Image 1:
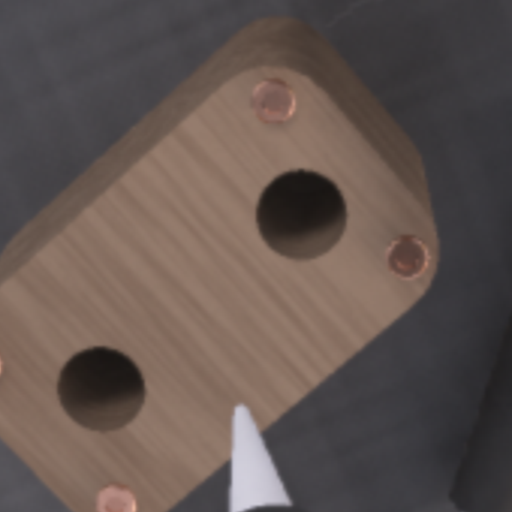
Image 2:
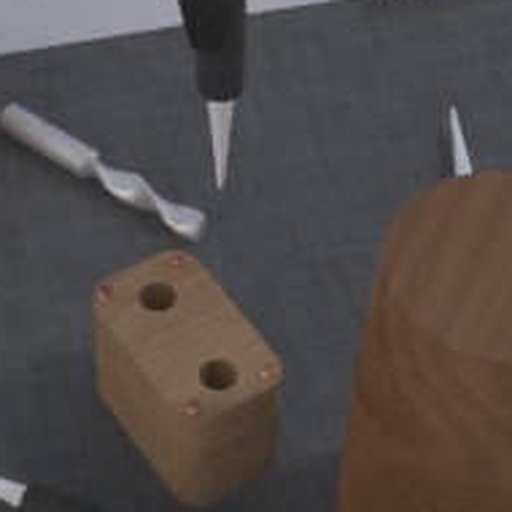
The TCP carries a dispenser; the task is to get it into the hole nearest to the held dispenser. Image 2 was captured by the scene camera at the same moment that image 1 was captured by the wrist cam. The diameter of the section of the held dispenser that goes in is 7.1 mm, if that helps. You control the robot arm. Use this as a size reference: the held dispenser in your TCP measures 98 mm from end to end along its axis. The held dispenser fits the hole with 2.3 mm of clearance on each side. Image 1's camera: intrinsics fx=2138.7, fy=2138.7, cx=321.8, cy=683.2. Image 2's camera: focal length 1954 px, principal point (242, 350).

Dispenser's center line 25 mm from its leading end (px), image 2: (220, 126)
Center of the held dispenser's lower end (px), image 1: (241, 412)
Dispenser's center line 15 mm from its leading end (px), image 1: (251, 464)
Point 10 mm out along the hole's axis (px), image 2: (219, 354)
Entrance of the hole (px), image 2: (218, 374)
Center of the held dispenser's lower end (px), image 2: (220, 185)
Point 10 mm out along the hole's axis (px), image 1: (300, 233)
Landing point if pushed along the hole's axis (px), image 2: (216, 361)

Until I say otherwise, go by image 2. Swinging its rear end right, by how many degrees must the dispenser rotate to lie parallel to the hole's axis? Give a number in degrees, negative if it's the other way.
0.9
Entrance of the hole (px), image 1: (301, 215)
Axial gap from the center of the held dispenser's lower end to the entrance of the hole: 77.7 mm

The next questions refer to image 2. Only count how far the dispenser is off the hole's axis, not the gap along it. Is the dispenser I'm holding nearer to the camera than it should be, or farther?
It's farther than it should be.

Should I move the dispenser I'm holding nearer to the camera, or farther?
I should move it nearer.
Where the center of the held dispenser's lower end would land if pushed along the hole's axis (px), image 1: (264, 226)
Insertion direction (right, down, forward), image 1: [0.00, -0.42, 0.91]

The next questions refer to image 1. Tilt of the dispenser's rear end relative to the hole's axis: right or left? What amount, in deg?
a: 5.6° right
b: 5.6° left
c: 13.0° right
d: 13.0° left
a

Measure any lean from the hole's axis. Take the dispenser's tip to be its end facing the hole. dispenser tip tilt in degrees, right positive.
-5.6
